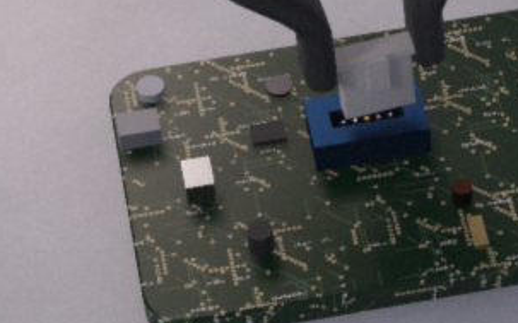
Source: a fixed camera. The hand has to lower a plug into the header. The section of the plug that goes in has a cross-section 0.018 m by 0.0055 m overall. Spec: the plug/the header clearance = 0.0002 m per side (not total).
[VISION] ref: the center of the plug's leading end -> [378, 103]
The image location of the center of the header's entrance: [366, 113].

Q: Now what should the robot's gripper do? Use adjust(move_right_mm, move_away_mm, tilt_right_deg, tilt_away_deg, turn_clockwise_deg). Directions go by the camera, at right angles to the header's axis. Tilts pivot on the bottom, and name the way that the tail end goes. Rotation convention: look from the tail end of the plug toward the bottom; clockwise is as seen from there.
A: adjust(-3.1, 0.9, 1, 2, 4)
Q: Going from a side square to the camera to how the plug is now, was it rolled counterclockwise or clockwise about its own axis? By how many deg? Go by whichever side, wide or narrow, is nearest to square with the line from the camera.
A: 11° counterclockwise
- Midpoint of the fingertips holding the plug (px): [372, 62]
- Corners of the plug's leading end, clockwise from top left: [340, 104], [410, 87], [415, 103], [346, 120]
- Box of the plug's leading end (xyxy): [340, 87, 415, 120]
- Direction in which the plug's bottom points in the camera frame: [0.05, 0.58, 0.81]
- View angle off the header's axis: 44°
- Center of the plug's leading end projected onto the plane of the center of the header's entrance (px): [378, 115]
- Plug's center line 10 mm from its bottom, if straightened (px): [376, 75]
